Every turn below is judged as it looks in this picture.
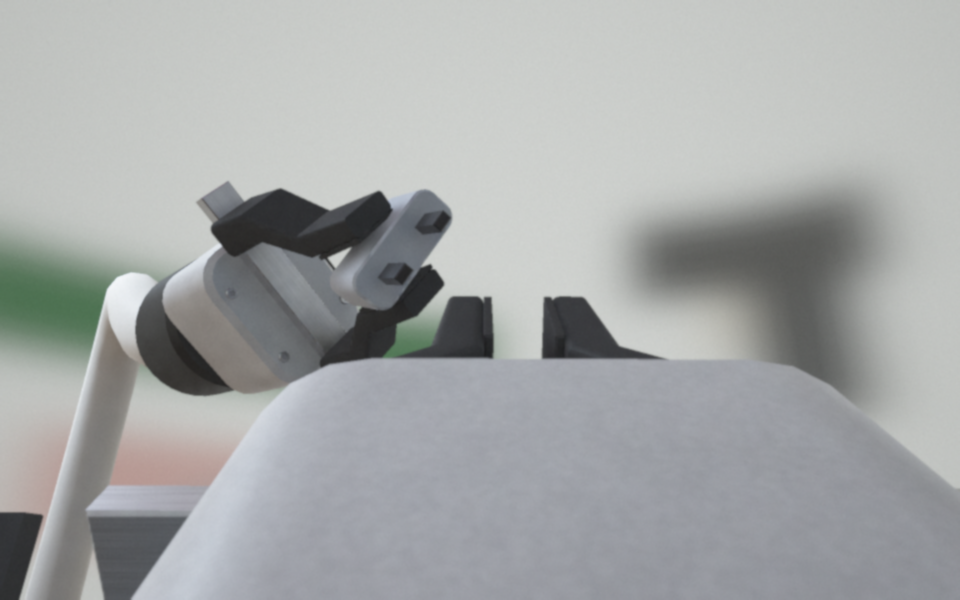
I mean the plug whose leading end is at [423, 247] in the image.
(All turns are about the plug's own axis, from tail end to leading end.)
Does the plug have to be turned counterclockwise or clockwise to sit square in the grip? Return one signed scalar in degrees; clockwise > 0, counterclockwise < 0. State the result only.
15.0
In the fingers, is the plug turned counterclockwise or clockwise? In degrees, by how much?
15.0° counterclockwise
